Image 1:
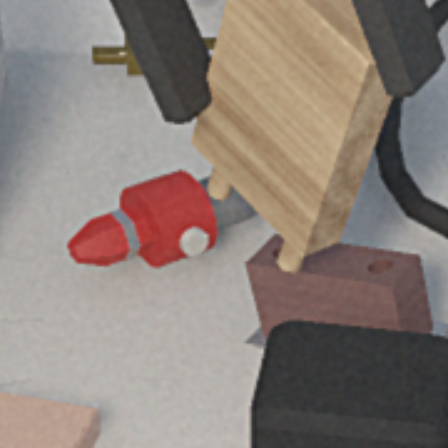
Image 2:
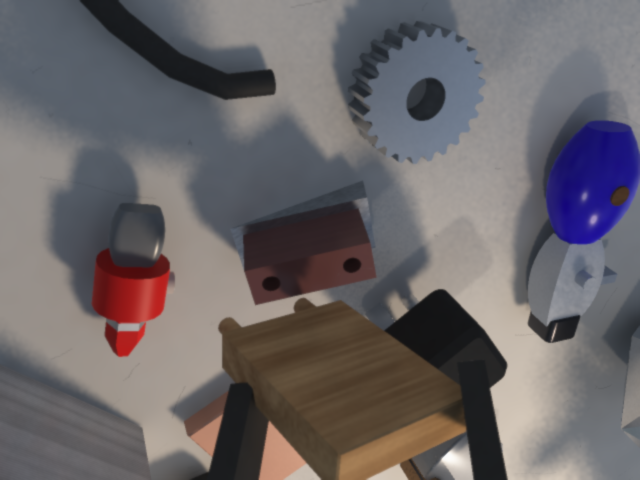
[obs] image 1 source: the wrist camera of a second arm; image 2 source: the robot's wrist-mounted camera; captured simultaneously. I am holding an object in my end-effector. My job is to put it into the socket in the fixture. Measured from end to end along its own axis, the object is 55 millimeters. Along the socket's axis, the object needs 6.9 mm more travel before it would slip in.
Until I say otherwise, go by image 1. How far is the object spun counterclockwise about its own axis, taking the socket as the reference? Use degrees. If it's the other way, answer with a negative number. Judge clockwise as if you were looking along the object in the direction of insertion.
-17.9
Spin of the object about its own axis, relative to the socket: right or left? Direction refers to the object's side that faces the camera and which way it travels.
Left
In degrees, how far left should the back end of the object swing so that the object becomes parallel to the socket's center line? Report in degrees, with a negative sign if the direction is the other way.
22.7
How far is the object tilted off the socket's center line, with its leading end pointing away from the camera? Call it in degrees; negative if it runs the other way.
17.2
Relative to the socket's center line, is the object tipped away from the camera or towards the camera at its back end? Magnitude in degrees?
Towards, 17.2°
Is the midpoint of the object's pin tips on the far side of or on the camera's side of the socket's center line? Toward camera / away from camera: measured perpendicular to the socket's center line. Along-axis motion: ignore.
Far side
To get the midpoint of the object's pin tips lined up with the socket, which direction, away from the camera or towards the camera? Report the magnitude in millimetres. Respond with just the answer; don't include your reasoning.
Towards, 5.6 mm
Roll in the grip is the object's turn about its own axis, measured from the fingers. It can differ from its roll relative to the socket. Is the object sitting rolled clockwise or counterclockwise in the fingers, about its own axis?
Clockwise
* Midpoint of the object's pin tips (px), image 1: [253, 229]
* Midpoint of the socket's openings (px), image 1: [331, 259]
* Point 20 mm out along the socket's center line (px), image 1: [311, 168]
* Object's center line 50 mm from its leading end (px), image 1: [316, 21]
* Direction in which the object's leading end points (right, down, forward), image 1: [-0.35, 0.65, 0.68]
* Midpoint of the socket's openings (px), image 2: [311, 274]
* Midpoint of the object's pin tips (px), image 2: [264, 314]
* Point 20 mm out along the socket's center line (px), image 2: [321, 324]
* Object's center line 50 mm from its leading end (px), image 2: [391, 426]
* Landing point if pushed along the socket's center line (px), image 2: [262, 297]
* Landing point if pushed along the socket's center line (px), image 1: [260, 259]
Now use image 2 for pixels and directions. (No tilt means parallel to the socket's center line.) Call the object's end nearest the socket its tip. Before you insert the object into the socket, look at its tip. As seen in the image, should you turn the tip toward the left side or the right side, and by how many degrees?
The right side, 27.8 degrees
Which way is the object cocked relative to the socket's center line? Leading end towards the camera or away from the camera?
Away
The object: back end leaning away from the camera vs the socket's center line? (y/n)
No
